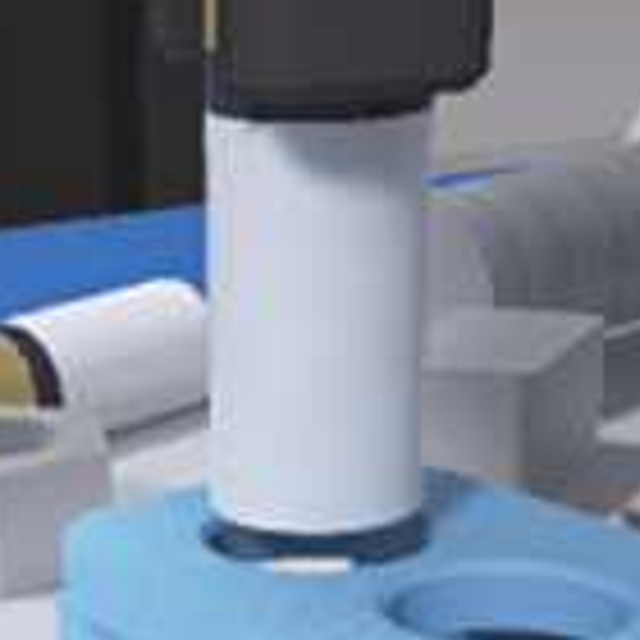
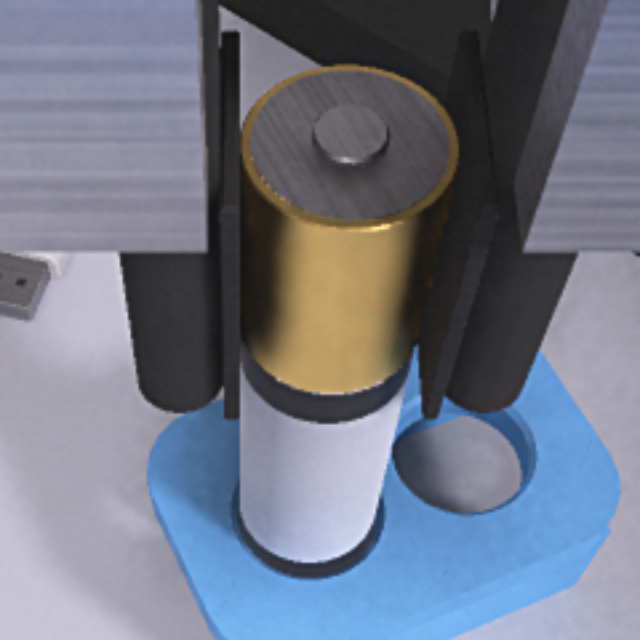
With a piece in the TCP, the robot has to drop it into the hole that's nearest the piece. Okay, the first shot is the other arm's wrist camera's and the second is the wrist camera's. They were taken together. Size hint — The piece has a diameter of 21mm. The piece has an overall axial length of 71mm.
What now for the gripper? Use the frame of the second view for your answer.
It's lined up and straight, so slide it straight in.
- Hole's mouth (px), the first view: (318, 531)
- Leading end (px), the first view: (316, 503)
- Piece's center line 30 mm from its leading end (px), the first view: (318, 195)
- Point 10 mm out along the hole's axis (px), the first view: (319, 434)
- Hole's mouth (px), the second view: (307, 510)
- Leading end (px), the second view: (307, 502)
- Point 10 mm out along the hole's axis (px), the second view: (311, 477)
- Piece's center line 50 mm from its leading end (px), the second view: (333, 284)
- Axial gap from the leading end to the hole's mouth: 2.9 mm
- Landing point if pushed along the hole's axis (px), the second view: (306, 511)
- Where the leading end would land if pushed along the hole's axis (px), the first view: (315, 531)
